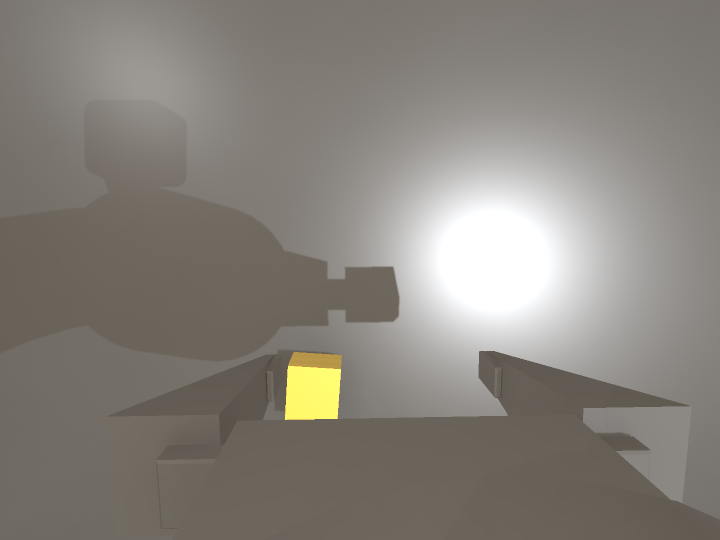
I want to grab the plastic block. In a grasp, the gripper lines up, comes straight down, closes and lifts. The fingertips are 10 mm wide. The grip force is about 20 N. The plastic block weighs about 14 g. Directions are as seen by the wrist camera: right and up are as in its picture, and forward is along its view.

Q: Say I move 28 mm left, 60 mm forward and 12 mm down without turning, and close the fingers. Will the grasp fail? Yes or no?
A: No
